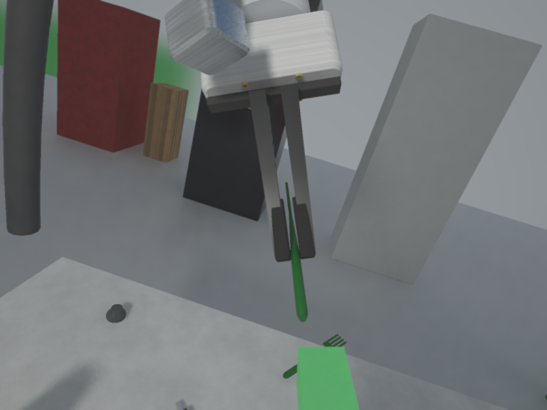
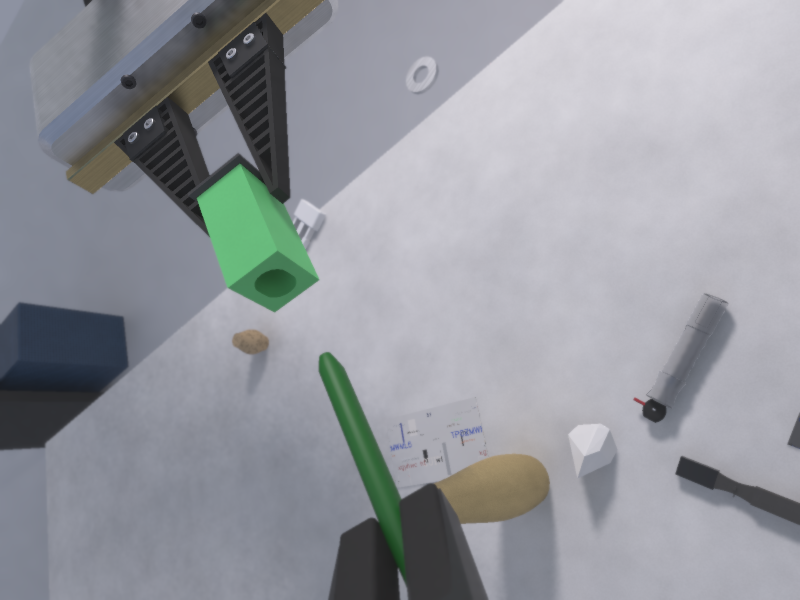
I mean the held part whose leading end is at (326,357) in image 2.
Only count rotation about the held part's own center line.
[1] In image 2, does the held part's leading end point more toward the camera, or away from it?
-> Away
